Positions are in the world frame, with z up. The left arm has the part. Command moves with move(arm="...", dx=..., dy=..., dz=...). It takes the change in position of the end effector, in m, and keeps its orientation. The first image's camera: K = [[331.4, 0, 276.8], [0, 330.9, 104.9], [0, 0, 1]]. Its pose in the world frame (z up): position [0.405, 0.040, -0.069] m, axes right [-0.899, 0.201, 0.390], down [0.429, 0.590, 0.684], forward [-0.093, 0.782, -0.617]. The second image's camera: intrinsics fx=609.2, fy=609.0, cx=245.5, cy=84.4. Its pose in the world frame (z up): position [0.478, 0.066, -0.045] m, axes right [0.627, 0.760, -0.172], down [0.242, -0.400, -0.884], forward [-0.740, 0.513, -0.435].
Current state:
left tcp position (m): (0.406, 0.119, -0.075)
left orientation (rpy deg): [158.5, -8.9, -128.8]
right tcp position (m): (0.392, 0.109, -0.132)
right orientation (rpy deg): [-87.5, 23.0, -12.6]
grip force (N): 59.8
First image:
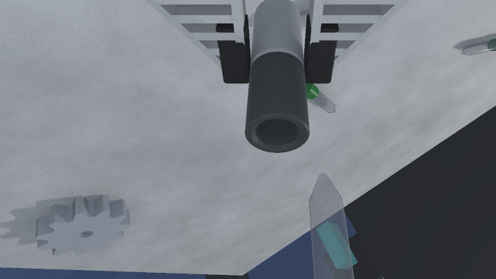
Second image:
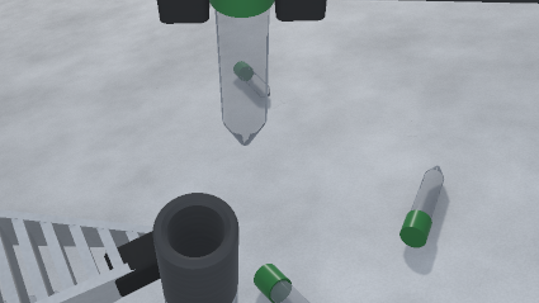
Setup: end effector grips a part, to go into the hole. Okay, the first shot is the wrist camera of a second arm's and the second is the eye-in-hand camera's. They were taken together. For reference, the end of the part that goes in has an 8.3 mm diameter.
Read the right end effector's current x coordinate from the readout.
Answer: 0.392
